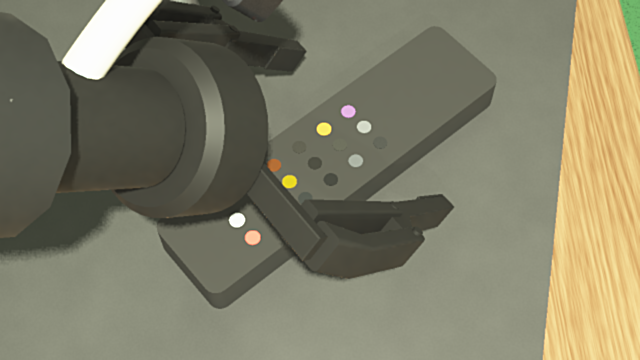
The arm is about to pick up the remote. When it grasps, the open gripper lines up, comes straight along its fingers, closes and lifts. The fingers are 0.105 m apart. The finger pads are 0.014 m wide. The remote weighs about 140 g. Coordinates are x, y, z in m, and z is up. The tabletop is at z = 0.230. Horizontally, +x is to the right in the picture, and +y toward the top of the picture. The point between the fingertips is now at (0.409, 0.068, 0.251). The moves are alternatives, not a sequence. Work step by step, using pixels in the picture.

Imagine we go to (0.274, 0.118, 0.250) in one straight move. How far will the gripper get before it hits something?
Path of the gripper's tip: (363, 129) to (104, 52)
Height above the table: 0.021 m to 0.020 m
After 0.034 m, a finger hits the remote at (351, 193).
Answer: About 0.034 m

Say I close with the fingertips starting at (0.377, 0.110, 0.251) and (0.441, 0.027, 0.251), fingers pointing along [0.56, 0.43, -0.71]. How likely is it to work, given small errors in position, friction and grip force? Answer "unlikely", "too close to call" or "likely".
Open fingertips: (300, 61) and (433, 204)
Their height above the table: 0.021 m
Way in: clear.
The fingers overlap it by 0.004 m from their tips.
Width at the pads: 0.048 m
Once gripped, the pads press on it head-on.
Weight: about 140 g
Center of mass: (333, 159)
The pads can hold that.
Answer: likely

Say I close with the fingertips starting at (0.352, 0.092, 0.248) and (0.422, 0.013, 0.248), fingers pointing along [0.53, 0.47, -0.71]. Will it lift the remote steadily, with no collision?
Open fingertips: (250, 95) and (393, 232)
Their height above the table: 0.018 m
Way in: clear.
The fingers overlap it by 0.009 m from their tips.
Width at the pads: 0.048 m
Once gripped, the pads press on it head-on.
Weight: about 140 g
Center of mass: (333, 159)
The pads can hold that.
Answer: Yes

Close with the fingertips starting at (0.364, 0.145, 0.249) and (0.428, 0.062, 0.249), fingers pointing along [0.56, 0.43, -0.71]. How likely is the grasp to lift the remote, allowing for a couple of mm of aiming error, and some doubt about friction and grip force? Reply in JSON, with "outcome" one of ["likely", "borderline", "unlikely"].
Open fingertips: (276, 11) and (402, 144)
Their height above the table: 0.019 m
Way in: a finger hits the remote at (393, 162).
Answer: {"outcome": "unlikely"}

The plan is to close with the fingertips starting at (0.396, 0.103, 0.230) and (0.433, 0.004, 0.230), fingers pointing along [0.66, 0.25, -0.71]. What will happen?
Open fingertips: (337, 96) and (415, 265)
Their height above the table: 0.000 m
Way in: a finger hits the table at (315, 89).
Answer: A finger hits the table on the way in.
